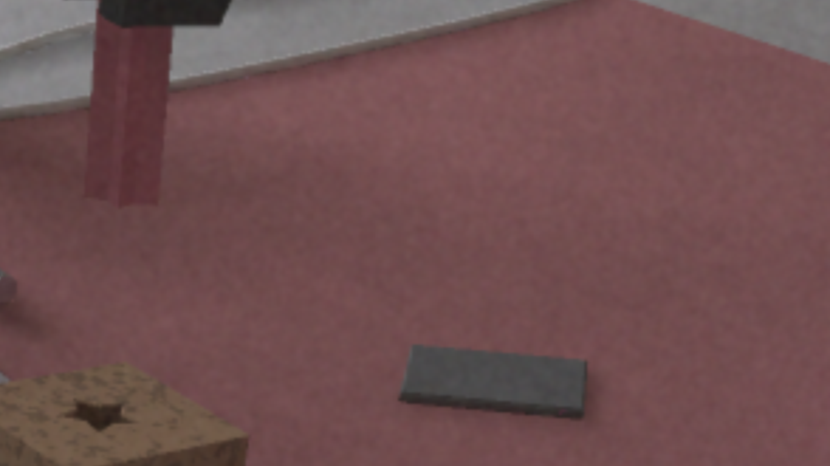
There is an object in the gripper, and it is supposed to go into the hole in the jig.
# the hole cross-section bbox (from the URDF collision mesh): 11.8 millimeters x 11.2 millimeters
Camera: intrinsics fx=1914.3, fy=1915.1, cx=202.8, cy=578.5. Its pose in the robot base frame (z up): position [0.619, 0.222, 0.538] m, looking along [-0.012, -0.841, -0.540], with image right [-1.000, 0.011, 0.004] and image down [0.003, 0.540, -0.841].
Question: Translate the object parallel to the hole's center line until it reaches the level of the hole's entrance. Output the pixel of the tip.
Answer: (100, 414)
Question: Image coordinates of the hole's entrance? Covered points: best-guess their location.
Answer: (99, 414)
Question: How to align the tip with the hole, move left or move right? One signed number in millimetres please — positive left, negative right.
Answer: 0.1
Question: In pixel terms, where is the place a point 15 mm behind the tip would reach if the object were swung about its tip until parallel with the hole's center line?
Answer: (133, 94)
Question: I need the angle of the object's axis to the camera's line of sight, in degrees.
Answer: 74
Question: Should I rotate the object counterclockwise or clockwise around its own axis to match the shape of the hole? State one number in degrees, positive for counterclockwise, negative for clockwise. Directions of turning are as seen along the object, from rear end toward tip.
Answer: 7
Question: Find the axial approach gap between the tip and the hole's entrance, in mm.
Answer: 33.8
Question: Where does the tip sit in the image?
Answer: (122, 198)
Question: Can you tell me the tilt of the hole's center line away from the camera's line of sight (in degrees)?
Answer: 67
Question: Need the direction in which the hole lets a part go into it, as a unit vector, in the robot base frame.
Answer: [0.12, 0.09, -0.99]
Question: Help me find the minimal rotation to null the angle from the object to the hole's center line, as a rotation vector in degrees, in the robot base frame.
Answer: [0, -1, 0]
